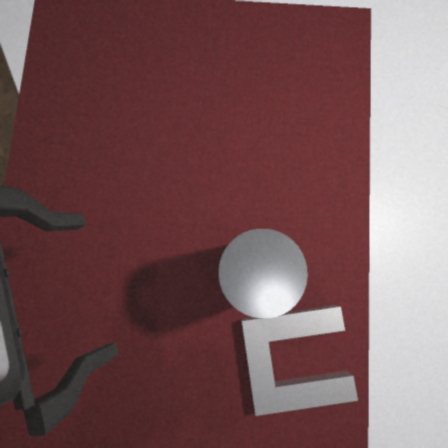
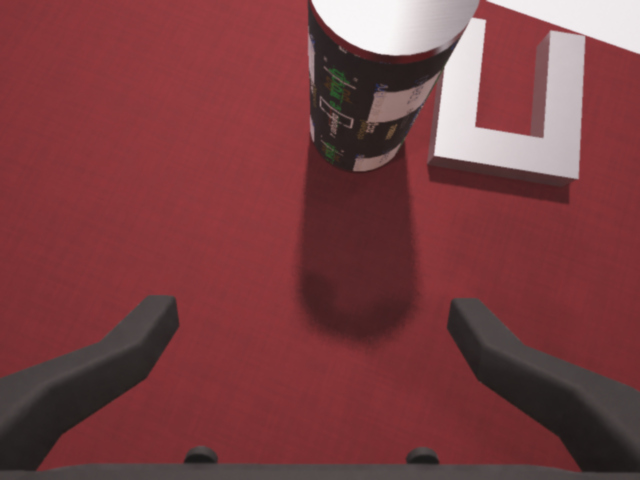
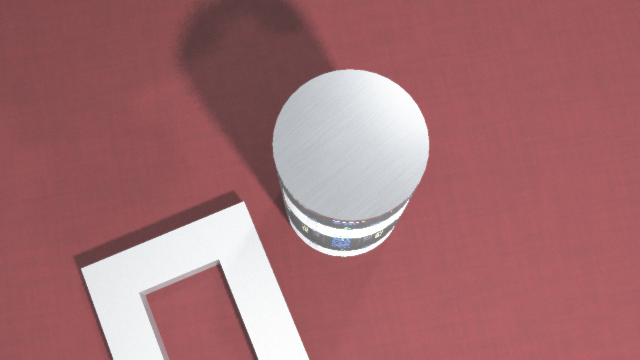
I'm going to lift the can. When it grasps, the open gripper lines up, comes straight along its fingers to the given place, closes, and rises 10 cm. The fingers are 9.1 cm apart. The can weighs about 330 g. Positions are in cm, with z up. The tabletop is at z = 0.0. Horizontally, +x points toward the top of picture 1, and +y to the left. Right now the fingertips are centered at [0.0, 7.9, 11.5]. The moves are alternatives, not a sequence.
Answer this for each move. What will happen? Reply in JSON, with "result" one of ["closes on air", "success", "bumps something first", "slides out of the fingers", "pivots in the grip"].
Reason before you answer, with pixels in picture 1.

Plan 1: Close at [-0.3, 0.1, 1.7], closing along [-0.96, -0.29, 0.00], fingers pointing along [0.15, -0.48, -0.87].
Open fingertips: [193, 241] and [217, 323]
Their height above the table: 1.7 cm
Way in: clear.
Between the pads: nothing. They close 1.5 cm to the side of it.
Answer: {"result": "closes on air"}

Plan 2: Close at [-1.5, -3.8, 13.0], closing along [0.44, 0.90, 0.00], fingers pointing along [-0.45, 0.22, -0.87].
Open fingertips: [192, 278] and [308, 337]
Their height above the table: 13.0 cm
Way in: clear.
Between the pads: nothing. They close 0.6 cm short of it.
Answer: {"result": "closes on air"}
